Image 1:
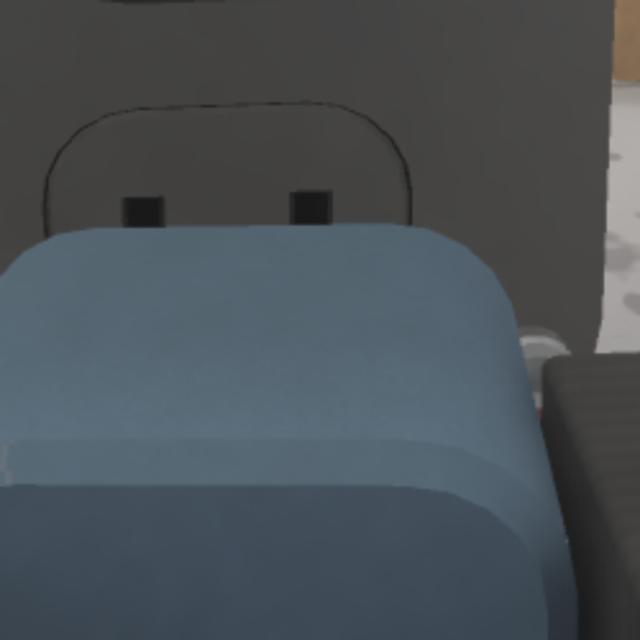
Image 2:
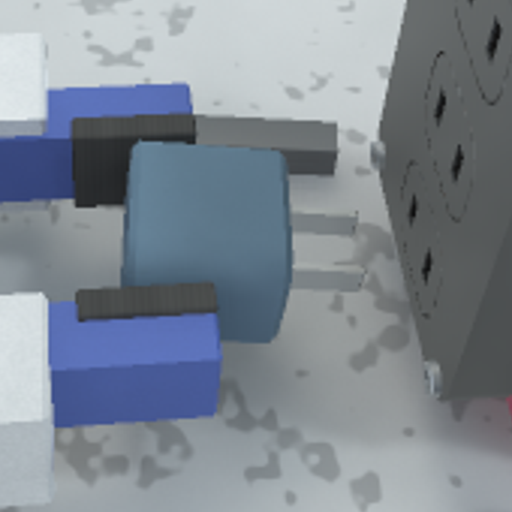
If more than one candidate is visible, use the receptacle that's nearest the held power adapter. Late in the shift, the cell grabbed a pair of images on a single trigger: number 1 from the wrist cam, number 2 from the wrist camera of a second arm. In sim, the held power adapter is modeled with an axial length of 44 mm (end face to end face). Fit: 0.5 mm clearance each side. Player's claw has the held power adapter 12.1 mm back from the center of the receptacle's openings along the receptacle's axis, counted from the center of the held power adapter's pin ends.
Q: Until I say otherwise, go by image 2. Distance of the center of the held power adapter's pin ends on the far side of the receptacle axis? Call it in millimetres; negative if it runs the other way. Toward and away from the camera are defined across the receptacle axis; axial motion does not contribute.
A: -0.9
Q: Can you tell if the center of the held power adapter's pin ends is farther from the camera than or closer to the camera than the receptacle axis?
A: closer
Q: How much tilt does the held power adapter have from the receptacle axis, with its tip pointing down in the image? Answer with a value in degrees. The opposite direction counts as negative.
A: 7
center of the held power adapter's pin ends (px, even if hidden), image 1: [261, 319]
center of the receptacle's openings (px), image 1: [228, 242]
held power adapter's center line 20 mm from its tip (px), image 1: [246, 460]
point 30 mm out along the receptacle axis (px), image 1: [245, 458]
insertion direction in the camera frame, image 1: [0.02, -0.31, 0.95]
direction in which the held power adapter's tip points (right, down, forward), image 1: [0.12, -0.25, 0.96]
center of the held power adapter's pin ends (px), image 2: [359, 251]
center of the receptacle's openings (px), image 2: [419, 238]
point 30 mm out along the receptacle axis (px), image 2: [264, 247]
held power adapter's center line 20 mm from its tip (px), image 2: [254, 244]
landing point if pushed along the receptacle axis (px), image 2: [421, 247]
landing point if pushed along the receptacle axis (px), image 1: [253, 244]
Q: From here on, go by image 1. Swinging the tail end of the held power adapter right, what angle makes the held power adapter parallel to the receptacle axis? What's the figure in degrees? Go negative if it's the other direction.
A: 5
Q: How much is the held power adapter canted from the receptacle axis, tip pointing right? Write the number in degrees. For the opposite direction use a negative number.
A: 5
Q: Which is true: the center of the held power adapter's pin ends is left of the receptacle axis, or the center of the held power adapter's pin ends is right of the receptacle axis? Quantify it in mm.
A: 1.9 mm right
